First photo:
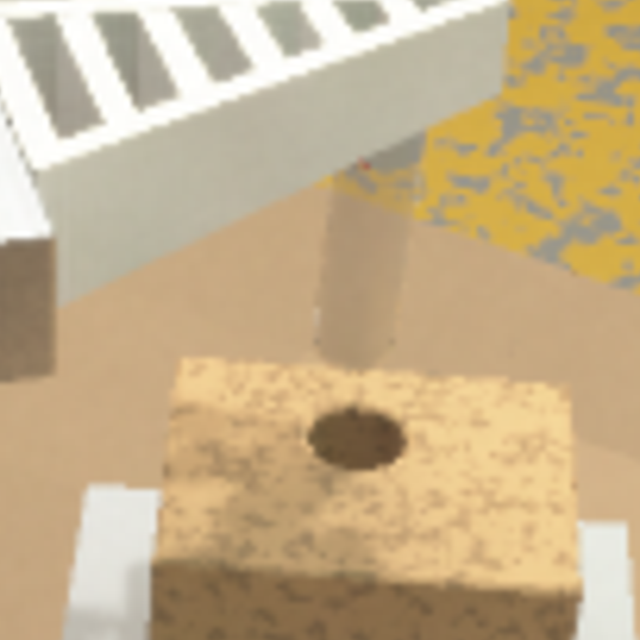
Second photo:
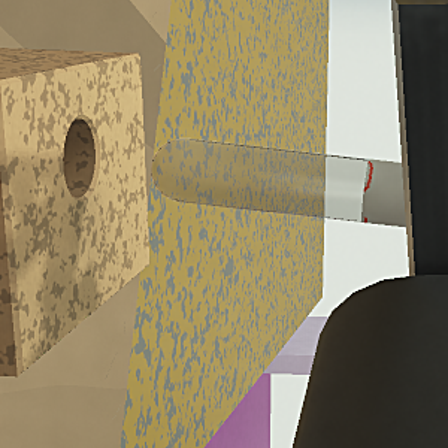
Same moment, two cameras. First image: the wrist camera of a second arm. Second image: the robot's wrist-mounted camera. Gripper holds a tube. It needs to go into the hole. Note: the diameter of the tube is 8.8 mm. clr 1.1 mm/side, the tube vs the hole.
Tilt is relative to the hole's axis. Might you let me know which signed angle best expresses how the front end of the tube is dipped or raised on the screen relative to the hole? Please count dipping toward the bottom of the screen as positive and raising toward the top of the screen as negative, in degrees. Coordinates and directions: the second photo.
-4°

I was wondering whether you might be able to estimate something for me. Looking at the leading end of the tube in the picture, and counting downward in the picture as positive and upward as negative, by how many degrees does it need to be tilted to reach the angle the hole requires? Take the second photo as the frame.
+4°

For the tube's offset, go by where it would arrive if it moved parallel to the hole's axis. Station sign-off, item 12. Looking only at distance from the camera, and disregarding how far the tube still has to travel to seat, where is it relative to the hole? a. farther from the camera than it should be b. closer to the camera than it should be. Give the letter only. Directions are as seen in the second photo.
b

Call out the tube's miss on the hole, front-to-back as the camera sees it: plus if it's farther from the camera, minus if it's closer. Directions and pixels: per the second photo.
-1 mm

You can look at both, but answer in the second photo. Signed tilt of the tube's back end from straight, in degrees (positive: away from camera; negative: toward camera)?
+3°
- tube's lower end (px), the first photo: [349, 362]
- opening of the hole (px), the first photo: [357, 436]
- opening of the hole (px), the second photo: [82, 158]
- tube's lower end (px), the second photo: [152, 166]
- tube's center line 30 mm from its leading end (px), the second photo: [372, 191]
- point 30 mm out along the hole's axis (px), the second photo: [300, 166]
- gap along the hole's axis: 10 mm
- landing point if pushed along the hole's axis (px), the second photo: [78, 163]
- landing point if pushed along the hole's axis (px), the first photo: [342, 437]
